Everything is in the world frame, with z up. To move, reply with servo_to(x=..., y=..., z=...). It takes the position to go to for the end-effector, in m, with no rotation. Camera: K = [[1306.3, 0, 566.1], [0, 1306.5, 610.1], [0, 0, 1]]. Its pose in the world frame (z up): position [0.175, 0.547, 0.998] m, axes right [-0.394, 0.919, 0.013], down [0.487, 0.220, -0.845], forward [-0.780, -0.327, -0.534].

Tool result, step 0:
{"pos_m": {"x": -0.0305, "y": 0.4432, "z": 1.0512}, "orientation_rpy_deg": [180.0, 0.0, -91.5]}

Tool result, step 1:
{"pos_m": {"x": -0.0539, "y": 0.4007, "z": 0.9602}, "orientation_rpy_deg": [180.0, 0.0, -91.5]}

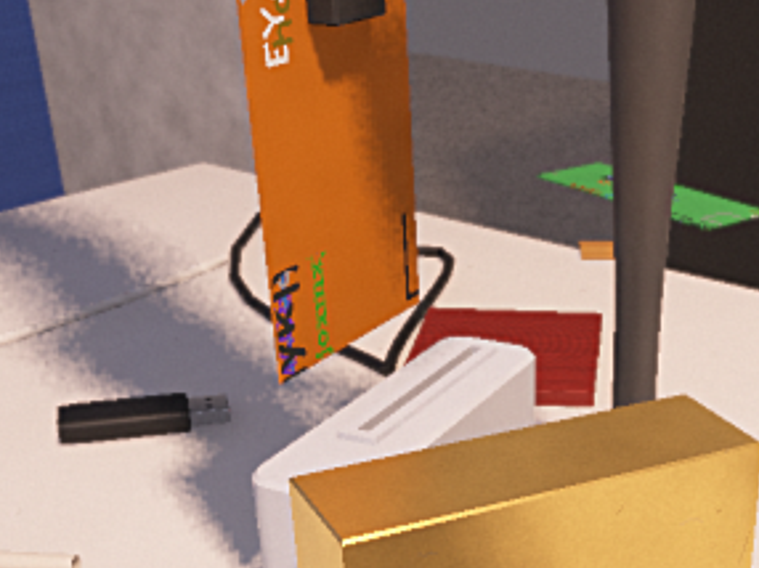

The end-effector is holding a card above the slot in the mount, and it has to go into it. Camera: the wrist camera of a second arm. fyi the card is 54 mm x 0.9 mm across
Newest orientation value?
[180.0, 0.0, -91.5]
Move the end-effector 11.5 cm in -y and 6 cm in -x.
servo_to(x=-0.1139, y=0.2857, z=0.9602)
